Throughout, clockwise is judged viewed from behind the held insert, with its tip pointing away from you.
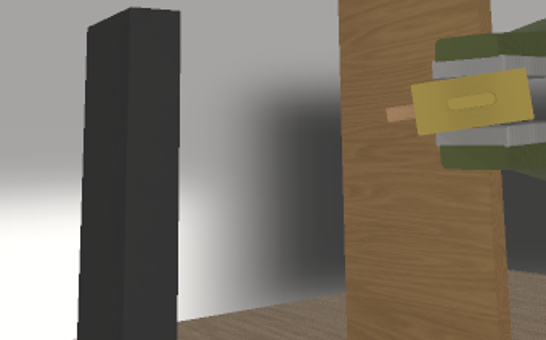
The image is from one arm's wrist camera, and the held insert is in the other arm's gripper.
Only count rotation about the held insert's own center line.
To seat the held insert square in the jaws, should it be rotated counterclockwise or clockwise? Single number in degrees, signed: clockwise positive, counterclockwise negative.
-6
